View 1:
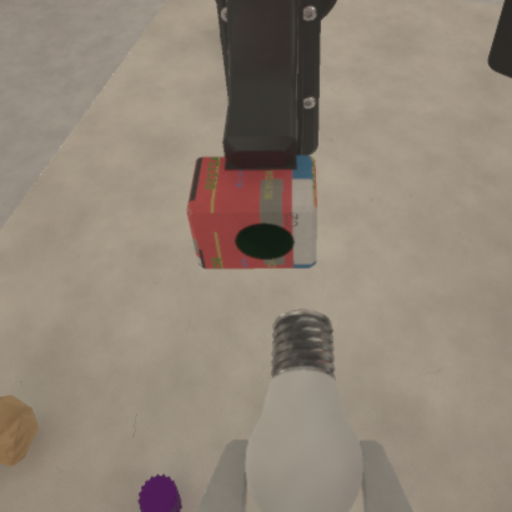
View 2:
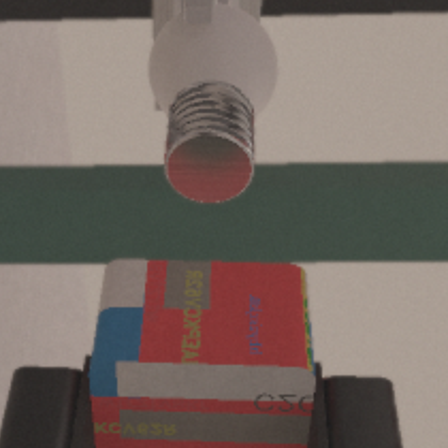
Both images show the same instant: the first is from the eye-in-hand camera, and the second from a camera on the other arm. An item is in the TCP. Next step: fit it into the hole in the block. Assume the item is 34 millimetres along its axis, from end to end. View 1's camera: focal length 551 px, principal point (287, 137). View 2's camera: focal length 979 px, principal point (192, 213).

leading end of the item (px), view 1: (302, 324)
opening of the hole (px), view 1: (264, 242)
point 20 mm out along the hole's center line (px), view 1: (260, 324)
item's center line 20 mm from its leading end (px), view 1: (303, 432)
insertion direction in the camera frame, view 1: [0.01, -0.67, 0.74]
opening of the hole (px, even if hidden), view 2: (204, 327)
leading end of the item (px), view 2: (209, 169)
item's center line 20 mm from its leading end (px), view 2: (212, 85)
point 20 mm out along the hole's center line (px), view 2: (208, 218)
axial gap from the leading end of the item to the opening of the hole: 19.9 mm
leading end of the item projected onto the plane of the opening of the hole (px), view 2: (205, 276)
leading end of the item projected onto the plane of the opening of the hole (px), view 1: (301, 241)
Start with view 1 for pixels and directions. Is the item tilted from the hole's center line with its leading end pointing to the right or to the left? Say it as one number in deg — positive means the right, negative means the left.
0
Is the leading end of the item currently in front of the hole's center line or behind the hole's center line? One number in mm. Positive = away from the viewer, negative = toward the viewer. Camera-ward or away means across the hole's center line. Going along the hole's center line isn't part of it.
-0.3
